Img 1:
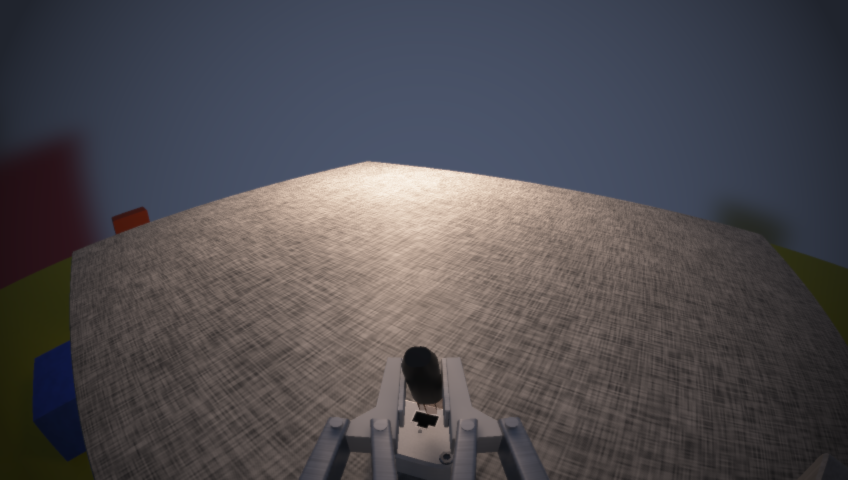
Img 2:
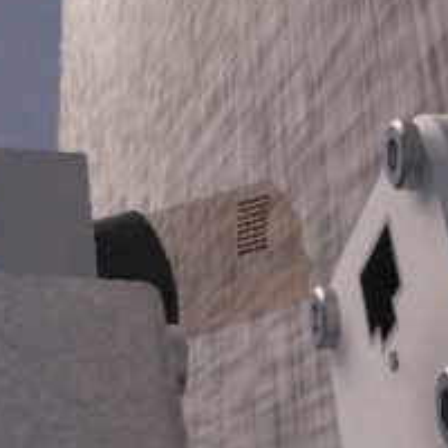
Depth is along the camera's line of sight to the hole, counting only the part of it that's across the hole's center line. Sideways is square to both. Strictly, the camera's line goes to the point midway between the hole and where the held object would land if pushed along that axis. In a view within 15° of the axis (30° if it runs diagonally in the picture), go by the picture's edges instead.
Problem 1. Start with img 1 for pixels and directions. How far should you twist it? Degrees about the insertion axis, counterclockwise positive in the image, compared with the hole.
-18.1

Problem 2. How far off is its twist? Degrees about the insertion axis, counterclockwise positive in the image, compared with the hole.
+18.1

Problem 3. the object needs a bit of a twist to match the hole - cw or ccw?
cw

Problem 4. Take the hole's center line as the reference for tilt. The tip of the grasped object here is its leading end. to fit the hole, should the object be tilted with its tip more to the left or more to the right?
left

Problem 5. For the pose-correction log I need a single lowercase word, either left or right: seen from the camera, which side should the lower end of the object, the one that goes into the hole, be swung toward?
left

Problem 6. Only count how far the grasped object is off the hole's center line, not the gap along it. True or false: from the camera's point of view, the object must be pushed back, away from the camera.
False

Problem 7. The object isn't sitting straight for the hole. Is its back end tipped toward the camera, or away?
Toward

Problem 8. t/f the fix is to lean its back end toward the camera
false

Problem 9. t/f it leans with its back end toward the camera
true

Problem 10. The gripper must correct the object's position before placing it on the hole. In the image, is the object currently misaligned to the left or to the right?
To the right
